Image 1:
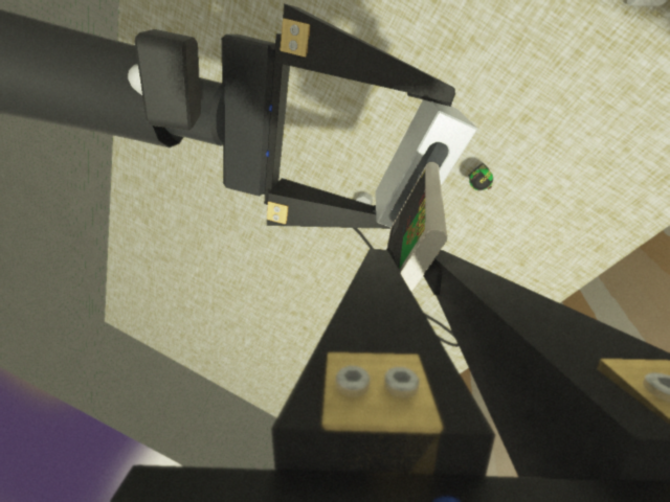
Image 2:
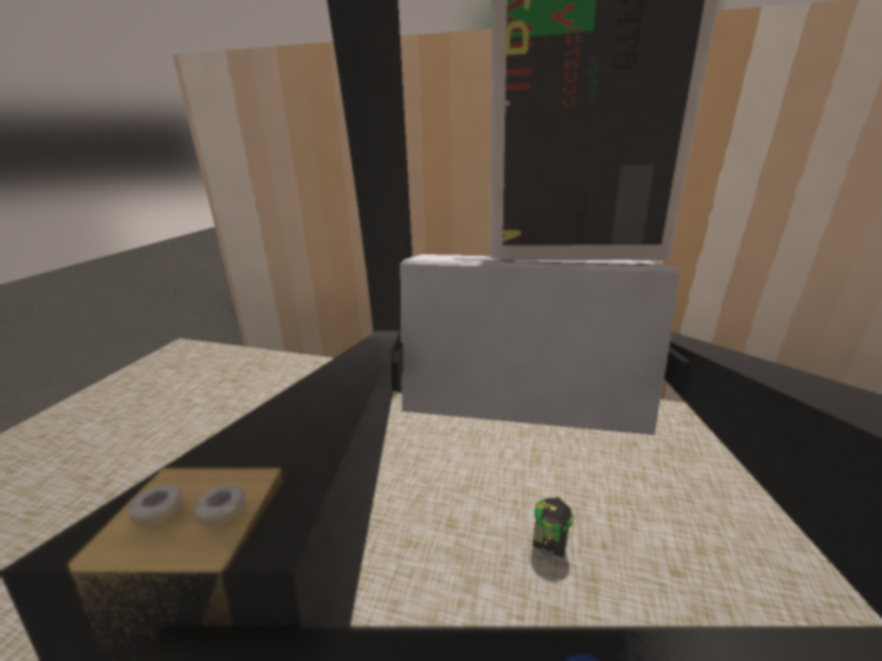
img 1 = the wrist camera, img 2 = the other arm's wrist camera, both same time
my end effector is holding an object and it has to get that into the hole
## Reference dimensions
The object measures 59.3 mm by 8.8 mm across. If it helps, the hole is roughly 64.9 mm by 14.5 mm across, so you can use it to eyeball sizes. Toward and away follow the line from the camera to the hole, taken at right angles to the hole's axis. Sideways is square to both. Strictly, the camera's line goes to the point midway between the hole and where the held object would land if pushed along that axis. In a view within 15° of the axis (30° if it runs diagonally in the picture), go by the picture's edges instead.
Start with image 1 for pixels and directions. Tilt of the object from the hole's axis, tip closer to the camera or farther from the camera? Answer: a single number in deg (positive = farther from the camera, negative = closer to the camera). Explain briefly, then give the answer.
Tip at (413, 200)
50 mm back along its center line: (410, 231)
If it were straight, that would be at (423, 239)
The difference has a component of 10.1 px closer to the camera
At about 1.41 px/mm, that's 10.1 / 1.41 = 7.2 mm
Its back end leans asin(7.2 / 50) = 8° that way, so its tip points farther from the camera
Answer: 8

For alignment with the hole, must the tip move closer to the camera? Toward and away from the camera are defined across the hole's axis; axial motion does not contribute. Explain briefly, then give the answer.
Image 1: tip at (413, 200), hole at (417, 186)
Image 2: tip at (576, 256), hole at (546, 261)
Let g be the gap along the axis, d the offset away from image 1's camera, and s the offset to the right in image 1
s ≈ -5.3 mm
In image 1 it looks 8.5 mm out along the axis: 0.44 g + 0.9 d + 0.02 s = 8.5
In image 2 it looks 1.8 mm out along the axis: 1.0 g + 0.06 d + 0.05 s = 1.8
Solving: g = 1.5 mm, d = 8.8 mm
Answer: Yes

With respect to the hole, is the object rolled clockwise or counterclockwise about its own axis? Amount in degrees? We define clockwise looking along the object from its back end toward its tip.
Counterclockwise, 1°

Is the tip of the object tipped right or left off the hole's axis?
Right

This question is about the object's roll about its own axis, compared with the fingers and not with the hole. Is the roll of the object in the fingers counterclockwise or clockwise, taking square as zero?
Clockwise
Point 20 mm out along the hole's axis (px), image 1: (421, 199)
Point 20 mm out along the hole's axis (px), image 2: (551, 200)
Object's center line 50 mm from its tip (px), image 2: (592, 90)
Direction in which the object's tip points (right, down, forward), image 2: [0.04, 0.91, 0.41]
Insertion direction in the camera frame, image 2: [-0.01, 0.97, 0.25]
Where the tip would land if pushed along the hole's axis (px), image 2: (576, 261)
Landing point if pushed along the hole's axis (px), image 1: (412, 199)

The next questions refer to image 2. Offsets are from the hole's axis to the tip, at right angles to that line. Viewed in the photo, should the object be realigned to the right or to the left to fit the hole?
Left

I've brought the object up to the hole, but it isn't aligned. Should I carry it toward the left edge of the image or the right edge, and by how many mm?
The left edge, 9.8 mm
